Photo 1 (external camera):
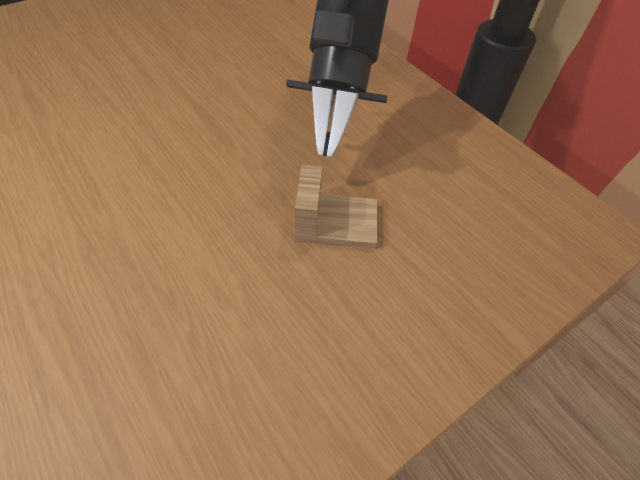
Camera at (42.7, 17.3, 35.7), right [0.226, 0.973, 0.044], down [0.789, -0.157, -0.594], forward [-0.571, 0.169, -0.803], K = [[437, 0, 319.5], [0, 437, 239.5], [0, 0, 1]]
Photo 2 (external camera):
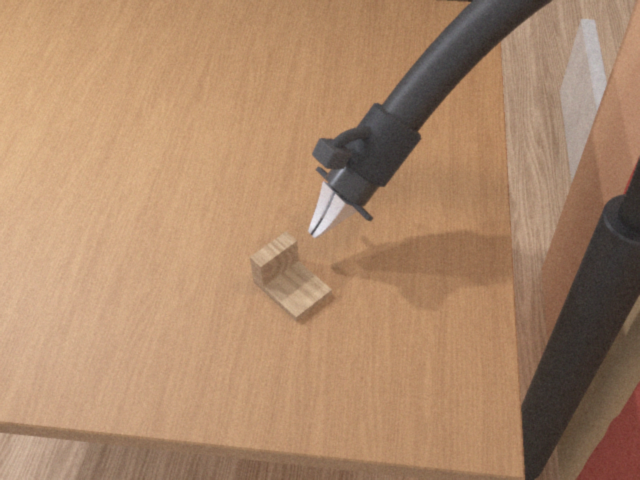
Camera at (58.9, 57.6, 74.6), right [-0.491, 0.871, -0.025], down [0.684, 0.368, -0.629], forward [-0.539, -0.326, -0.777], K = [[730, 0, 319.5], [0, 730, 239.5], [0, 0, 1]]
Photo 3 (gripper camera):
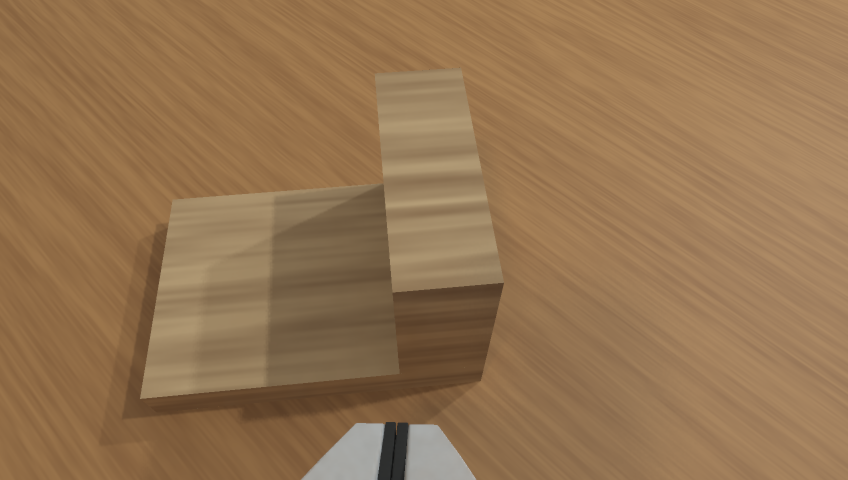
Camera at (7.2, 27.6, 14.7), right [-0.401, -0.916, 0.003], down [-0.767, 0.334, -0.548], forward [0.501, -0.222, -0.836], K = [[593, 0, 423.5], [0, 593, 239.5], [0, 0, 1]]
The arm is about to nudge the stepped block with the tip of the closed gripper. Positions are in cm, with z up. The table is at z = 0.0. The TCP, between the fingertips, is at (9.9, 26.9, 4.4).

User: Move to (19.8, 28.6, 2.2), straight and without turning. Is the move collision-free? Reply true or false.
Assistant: true

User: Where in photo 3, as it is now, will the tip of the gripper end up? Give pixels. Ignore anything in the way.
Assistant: (207, 152)
